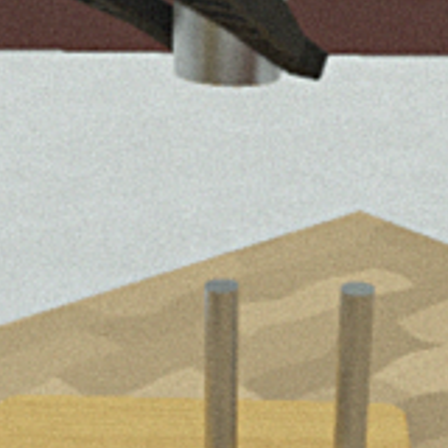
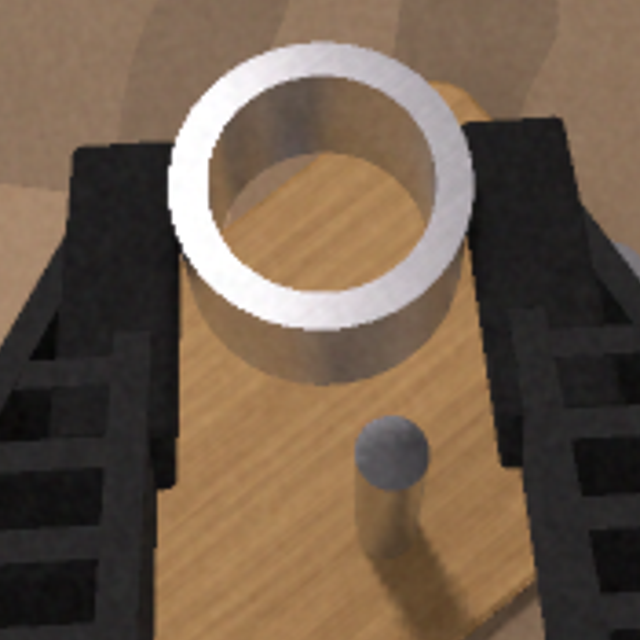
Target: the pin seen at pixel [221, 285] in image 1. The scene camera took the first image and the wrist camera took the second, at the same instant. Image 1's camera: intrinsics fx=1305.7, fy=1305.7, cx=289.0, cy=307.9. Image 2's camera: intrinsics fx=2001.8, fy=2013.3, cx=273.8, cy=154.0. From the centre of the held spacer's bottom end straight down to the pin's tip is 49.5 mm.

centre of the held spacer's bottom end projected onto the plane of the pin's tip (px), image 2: (331, 368)
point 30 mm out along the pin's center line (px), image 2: (396, 399)
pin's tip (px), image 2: (392, 453)
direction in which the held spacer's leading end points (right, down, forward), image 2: [0.04, 0.36, 0.93]
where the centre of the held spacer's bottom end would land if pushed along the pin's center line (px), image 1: (226, 266)
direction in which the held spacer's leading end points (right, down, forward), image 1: [-0.05, 0.92, 0.39]
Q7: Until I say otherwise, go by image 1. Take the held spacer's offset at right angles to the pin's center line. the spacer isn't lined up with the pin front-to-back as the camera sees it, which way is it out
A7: back, away from the camera
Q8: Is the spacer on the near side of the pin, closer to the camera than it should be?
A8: No
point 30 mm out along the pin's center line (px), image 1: (221, 168)
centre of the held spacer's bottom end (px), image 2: (323, 251)
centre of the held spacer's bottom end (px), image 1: (227, 74)
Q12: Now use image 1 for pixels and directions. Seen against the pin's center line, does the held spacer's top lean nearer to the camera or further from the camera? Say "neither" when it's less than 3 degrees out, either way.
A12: neither
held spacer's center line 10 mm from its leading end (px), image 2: (322, 215)
